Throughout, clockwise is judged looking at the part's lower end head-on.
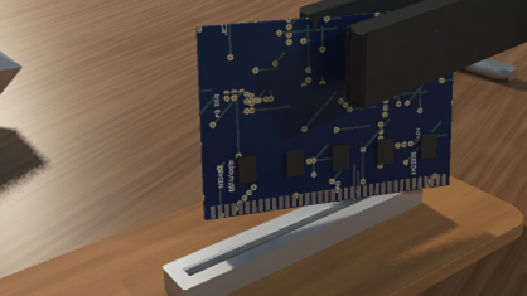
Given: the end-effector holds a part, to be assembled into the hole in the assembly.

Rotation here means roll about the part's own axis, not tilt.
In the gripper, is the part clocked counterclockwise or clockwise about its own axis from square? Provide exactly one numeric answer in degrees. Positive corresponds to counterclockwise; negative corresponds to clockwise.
+17
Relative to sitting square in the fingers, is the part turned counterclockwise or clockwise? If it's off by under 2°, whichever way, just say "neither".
counterclockwise
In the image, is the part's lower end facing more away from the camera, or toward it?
away
